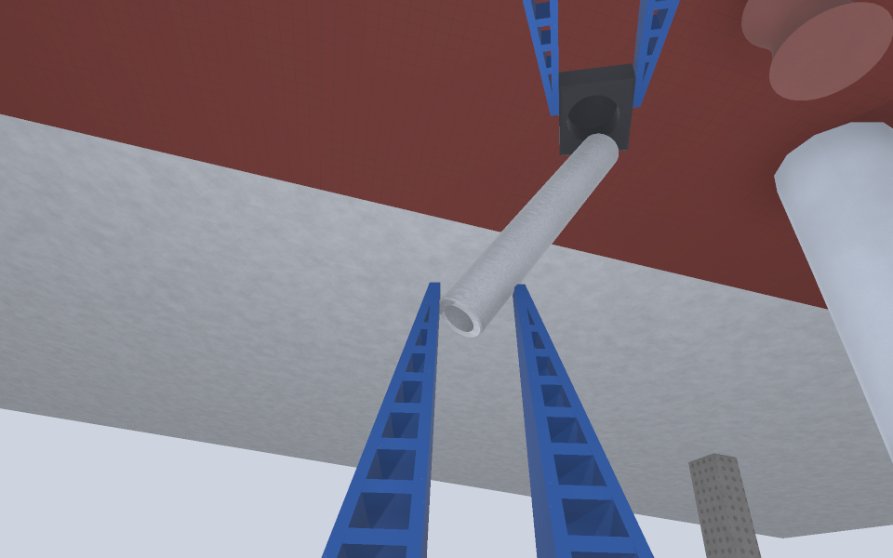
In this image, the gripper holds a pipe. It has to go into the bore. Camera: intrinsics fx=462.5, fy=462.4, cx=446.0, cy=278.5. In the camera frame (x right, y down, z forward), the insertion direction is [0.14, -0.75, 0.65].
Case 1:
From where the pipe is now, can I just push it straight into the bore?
Not yet. Swing the pipe's rear end 25.4° to the right and 9.8° away from the viewer, pivoting on its tip. Move the pipe 15.8 mm toward the viewer. Then guide it straight in.
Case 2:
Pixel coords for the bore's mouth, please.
(593, 119)
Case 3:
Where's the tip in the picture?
(599, 151)
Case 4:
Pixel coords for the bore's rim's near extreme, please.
(589, 96)
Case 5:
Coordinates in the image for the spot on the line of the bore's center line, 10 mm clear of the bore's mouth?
(594, 130)
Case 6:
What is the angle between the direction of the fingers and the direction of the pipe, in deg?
34.3°
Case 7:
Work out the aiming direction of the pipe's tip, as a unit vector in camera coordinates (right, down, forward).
[0.57, -0.62, 0.54]
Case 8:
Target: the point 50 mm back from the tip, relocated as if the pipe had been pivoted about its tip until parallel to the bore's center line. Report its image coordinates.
(608, 218)
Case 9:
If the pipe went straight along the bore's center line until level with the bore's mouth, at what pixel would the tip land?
(599, 146)
